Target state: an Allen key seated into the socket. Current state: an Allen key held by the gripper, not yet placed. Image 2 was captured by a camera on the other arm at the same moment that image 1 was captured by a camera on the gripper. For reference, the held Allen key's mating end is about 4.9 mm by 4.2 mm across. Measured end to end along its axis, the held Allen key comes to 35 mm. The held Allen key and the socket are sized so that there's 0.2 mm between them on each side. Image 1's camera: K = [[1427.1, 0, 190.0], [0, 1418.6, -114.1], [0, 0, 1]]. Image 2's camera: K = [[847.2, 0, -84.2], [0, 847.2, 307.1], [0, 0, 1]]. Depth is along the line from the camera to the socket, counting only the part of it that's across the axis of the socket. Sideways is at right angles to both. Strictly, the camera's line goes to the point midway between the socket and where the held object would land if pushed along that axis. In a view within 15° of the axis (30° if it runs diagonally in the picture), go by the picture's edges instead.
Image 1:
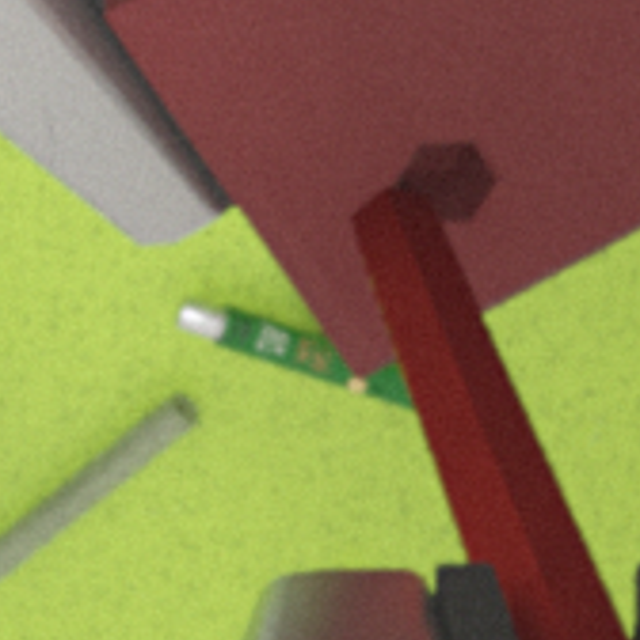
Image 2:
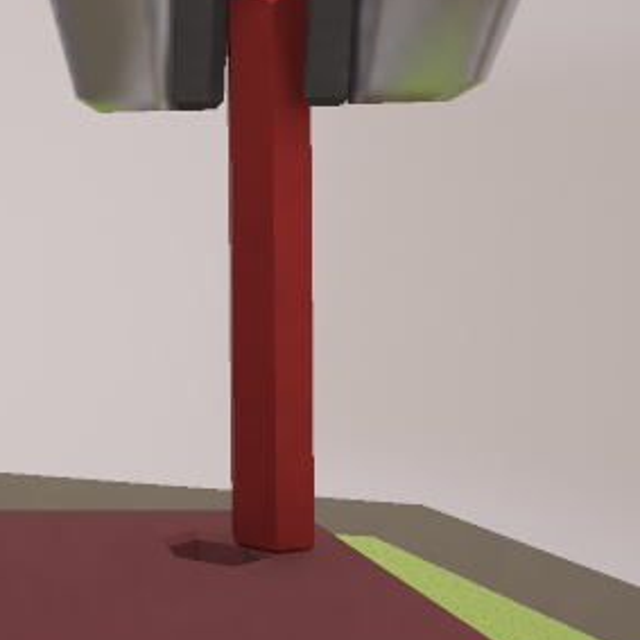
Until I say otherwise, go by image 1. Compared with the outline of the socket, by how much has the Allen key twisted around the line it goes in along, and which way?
Clockwise, 16.4°.
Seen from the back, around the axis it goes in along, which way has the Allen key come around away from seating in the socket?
Clockwise
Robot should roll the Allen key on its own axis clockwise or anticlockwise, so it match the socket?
anticlockwise
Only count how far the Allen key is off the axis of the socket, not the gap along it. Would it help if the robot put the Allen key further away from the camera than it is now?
No
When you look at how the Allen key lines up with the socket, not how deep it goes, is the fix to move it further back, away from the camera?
No
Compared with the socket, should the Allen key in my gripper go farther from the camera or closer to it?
It should go closer to the camera.
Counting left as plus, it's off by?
3 mm
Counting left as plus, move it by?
-3 mm
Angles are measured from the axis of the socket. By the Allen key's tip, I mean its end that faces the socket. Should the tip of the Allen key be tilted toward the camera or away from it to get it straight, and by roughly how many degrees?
Away from the camera, 2.0°
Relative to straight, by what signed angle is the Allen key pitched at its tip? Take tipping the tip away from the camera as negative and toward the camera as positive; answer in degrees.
+2.0°
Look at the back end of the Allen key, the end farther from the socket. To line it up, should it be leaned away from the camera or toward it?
Toward it
